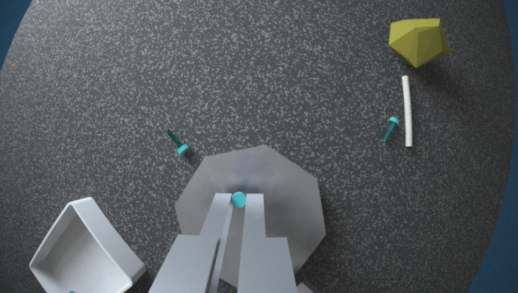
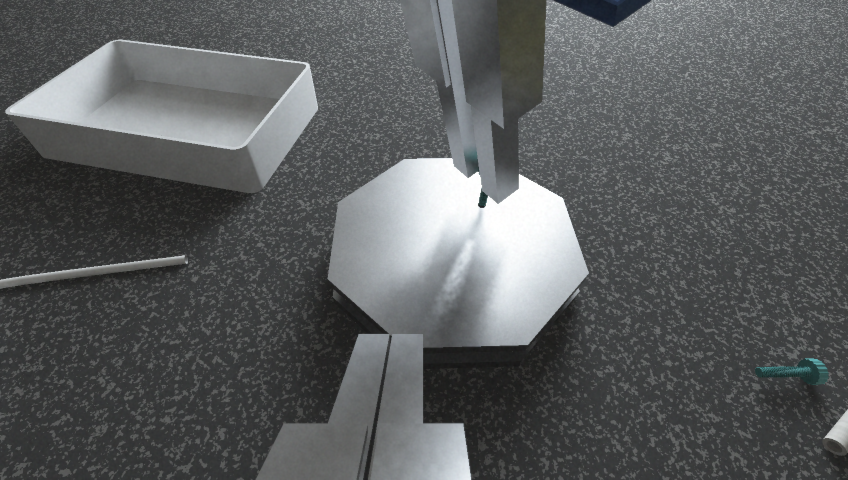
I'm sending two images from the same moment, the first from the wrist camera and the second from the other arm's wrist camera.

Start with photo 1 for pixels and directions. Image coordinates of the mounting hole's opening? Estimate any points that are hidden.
(239, 193)

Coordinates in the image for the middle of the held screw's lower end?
(239, 194)

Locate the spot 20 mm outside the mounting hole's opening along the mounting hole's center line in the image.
(237, 197)

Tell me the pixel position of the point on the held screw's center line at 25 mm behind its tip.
(239, 199)

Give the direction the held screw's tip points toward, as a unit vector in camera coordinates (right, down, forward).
[-0.05, 0.04, 1.00]

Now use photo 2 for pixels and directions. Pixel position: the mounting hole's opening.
(481, 205)

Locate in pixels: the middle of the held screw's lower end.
(482, 203)

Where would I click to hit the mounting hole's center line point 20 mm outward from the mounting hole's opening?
(485, 179)

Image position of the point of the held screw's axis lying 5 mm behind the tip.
(483, 197)

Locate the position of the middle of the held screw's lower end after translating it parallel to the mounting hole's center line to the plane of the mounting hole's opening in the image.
(481, 205)

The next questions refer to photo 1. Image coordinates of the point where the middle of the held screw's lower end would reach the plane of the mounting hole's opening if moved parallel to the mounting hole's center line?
(240, 193)
